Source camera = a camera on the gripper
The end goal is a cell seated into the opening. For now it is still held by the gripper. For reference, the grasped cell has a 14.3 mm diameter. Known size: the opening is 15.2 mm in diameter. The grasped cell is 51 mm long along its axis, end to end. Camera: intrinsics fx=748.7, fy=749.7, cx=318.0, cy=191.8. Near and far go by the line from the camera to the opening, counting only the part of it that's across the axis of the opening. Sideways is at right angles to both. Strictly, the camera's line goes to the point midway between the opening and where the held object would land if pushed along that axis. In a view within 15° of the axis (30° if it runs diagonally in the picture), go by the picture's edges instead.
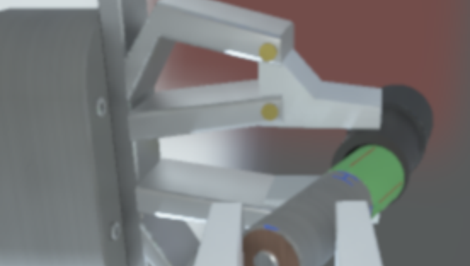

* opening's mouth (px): [369, 171]
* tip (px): [376, 174]
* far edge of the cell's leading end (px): [364, 197]
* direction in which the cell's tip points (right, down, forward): [0.46, -0.34, 0.82]
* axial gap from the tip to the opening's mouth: 1.3 cm
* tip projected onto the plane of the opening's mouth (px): [384, 158]
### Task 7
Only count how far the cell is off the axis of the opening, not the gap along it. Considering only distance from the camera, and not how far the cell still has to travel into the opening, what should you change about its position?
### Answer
Move it farther from the camera
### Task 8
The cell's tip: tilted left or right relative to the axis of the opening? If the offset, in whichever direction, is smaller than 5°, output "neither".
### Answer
right
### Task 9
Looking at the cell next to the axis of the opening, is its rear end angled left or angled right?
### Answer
left
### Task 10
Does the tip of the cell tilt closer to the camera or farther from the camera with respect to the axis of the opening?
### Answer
closer
